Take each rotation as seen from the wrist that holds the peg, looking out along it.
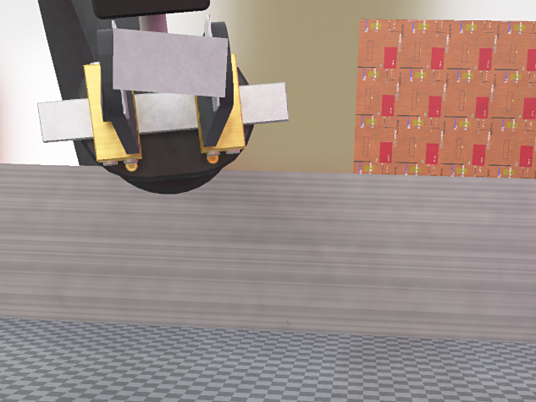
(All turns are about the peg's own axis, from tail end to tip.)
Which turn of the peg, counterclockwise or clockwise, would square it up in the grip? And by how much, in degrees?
9° clockwise

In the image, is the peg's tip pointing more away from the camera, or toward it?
Toward
